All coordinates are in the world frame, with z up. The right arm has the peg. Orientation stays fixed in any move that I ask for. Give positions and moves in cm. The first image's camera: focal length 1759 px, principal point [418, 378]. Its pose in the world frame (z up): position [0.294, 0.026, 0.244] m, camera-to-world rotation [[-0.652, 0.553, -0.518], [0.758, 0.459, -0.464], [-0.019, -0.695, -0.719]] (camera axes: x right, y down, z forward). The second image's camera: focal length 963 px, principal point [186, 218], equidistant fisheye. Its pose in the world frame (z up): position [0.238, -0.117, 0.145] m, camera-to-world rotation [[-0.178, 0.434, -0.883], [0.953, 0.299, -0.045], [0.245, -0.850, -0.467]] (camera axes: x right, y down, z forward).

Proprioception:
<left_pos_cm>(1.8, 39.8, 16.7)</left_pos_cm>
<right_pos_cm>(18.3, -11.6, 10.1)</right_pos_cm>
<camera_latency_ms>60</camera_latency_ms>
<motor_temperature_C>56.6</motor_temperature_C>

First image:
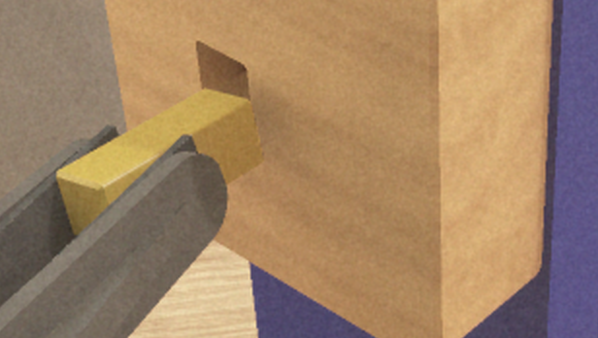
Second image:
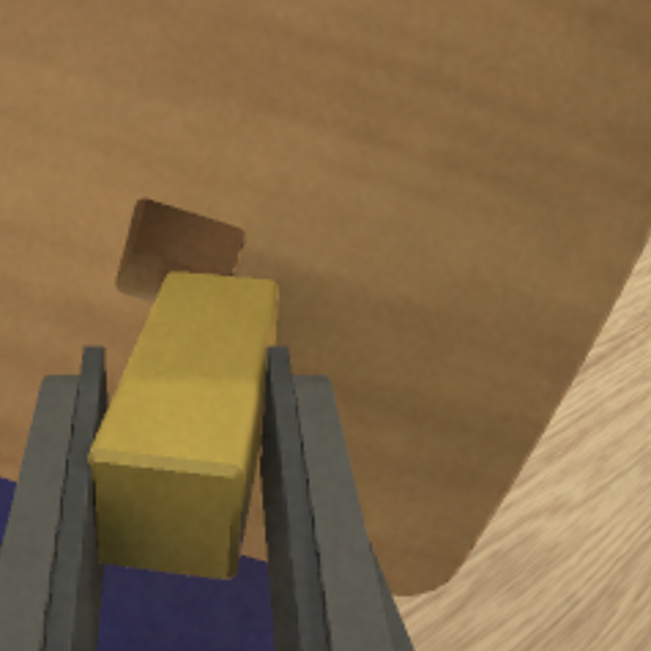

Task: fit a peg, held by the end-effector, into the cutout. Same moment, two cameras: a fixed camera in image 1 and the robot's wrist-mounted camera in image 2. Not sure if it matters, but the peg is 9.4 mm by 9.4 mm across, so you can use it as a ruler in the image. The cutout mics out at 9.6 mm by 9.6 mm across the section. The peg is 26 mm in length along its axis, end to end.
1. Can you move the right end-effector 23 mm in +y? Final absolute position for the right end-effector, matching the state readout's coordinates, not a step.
(18.3, -9.3, 10.1)
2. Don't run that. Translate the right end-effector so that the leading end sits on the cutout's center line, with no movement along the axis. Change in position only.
(0.0, -0.5, 0.3)
